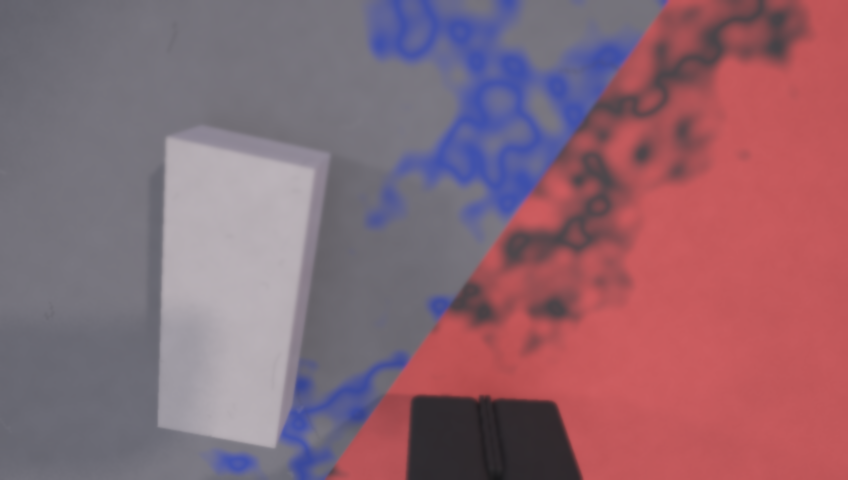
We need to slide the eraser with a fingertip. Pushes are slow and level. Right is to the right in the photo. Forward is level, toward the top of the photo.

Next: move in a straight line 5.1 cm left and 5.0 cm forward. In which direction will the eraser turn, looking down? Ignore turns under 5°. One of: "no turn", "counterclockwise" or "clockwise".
counterclockwise
